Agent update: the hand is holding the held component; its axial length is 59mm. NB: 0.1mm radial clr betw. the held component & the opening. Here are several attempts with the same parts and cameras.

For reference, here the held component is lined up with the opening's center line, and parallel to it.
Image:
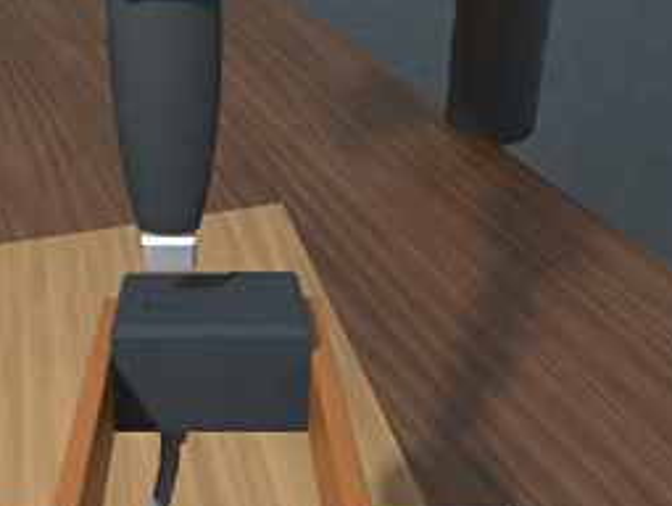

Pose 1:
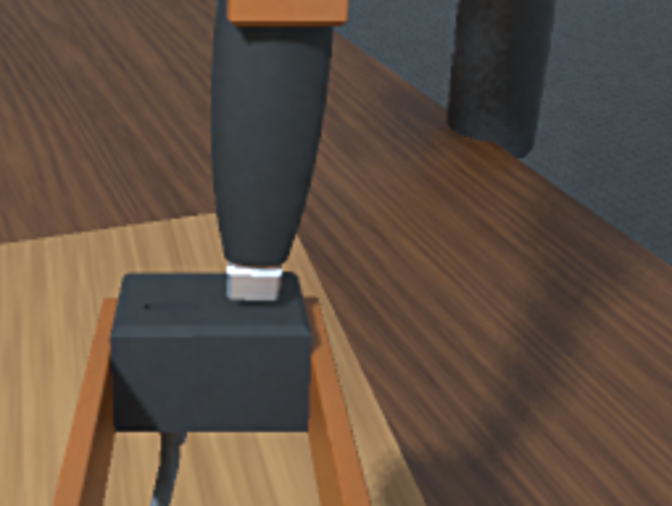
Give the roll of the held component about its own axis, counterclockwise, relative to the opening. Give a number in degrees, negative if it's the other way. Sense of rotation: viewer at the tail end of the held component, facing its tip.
1
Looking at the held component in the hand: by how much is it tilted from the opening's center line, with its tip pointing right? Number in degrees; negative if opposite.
-3
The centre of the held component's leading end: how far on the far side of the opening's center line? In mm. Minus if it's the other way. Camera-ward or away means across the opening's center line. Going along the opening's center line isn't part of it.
-2
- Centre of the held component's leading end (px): (252, 297)
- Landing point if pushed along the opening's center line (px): (252, 311)
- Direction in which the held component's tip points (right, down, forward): [-0.05, 0.91, 0.42]

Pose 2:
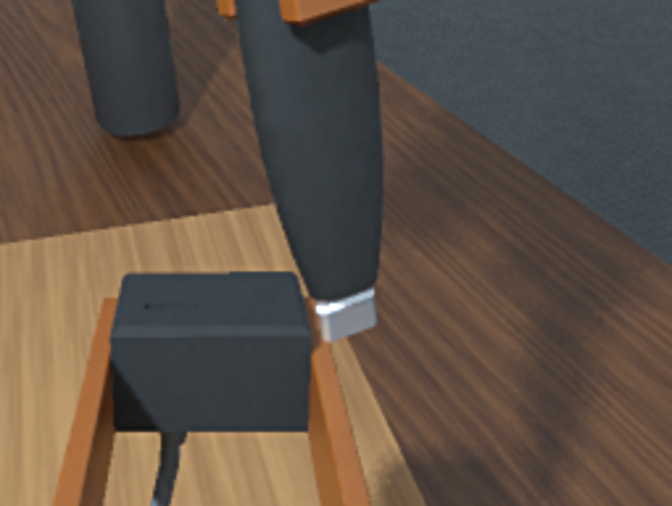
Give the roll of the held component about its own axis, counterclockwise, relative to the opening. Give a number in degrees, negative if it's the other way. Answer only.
20
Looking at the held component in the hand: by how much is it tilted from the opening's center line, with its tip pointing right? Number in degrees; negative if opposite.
10
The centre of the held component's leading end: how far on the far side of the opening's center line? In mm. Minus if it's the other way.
-18
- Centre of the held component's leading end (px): (350, 331)
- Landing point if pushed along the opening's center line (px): (348, 372)
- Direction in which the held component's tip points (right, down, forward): [0.19, 0.91, 0.38]

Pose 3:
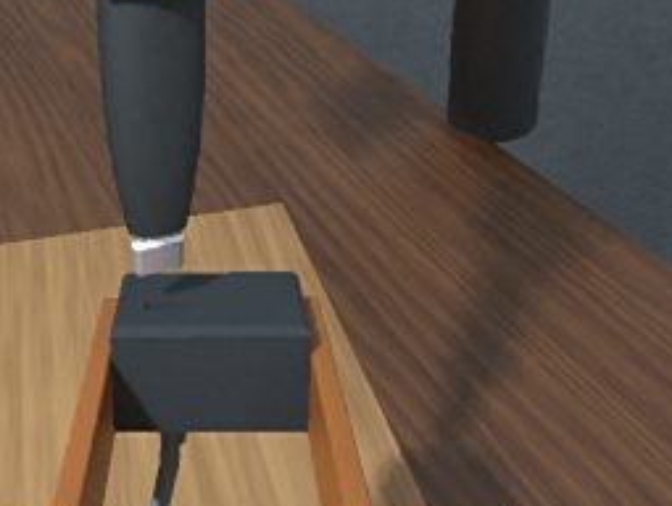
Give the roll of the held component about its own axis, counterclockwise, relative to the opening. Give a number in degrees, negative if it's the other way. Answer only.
29
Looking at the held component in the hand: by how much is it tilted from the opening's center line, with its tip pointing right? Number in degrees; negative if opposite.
0
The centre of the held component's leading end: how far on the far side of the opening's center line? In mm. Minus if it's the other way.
0
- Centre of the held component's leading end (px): (158, 269)
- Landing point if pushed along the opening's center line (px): (159, 306)
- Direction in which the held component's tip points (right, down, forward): [0.01, 0.94, 0.35]

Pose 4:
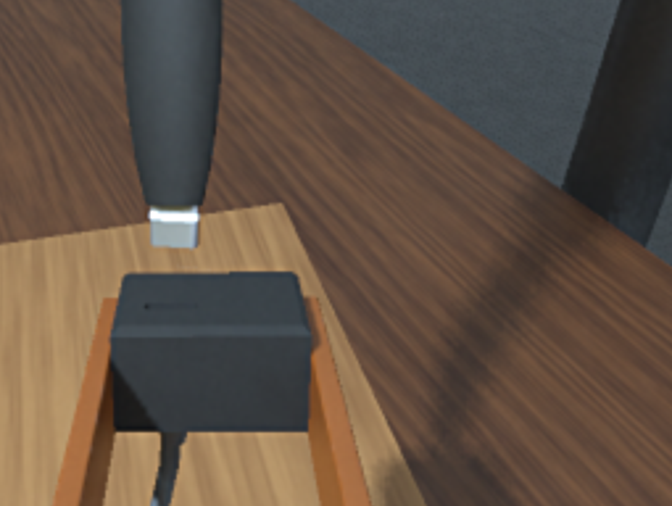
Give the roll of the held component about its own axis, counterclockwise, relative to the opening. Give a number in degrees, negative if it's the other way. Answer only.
-21
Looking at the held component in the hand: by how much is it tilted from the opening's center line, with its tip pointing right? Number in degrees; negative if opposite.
0
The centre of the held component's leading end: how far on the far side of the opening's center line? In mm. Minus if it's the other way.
5
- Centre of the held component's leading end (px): (174, 246)
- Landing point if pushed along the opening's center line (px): (175, 293)
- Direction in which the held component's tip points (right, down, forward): [0.01, 0.98, 0.17]

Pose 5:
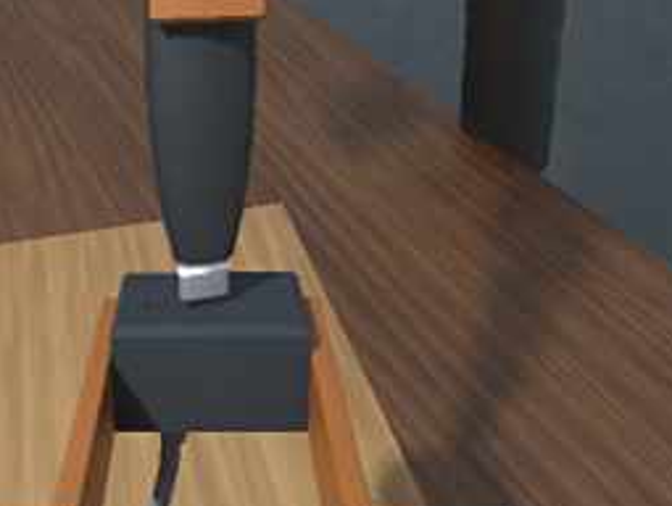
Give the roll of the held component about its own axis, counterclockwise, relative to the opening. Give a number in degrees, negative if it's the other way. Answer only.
19
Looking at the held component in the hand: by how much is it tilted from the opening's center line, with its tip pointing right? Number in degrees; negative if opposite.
0
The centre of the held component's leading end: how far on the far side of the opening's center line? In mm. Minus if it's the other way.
-1
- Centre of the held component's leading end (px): (204, 295)
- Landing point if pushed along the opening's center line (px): (204, 307)
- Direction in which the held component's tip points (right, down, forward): [0.01, 0.92, 0.38]

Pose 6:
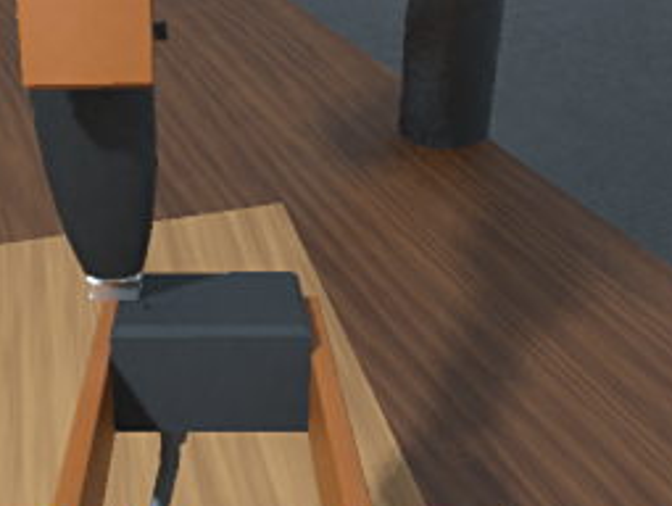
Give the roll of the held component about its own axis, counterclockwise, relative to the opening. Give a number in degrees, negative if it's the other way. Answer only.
3
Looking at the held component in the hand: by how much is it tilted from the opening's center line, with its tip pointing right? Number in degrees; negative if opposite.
2
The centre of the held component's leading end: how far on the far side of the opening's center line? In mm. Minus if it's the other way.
3
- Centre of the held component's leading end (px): (117, 296)
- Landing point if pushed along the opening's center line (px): (117, 299)
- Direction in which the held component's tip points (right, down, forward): [0.02, 0.73, 0.68]

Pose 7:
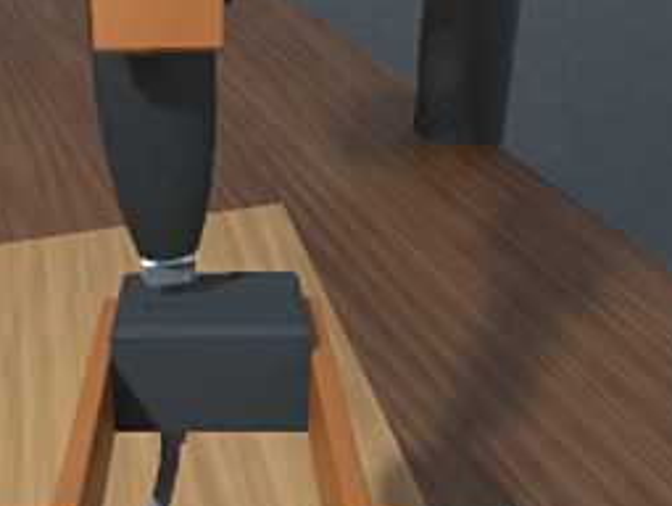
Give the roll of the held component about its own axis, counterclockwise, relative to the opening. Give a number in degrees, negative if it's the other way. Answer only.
8
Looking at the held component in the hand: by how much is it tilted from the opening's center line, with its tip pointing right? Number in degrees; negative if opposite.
2
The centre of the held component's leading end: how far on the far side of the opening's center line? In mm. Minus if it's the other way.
2
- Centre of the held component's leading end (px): (170, 279)
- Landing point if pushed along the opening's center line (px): (170, 301)
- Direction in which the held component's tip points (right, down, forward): [0.03, 0.76, 0.65]
